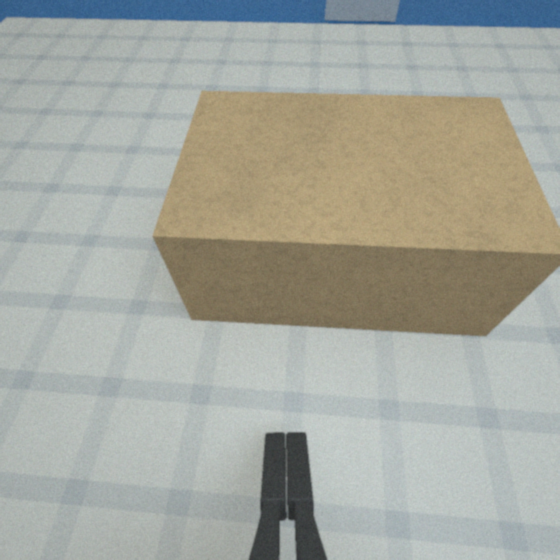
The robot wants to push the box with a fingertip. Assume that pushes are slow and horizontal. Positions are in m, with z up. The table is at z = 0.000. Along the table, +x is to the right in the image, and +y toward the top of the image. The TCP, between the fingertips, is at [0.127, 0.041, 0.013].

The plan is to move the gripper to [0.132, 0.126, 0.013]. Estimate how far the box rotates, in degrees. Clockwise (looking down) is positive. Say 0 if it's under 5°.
9

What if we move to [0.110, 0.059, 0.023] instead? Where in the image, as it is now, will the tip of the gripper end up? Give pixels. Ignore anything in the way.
[243, 388]

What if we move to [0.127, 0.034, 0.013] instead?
[286, 457]

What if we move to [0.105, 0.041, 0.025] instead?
[227, 434]

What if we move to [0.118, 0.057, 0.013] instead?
[264, 400]

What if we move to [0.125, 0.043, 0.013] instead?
[281, 433]
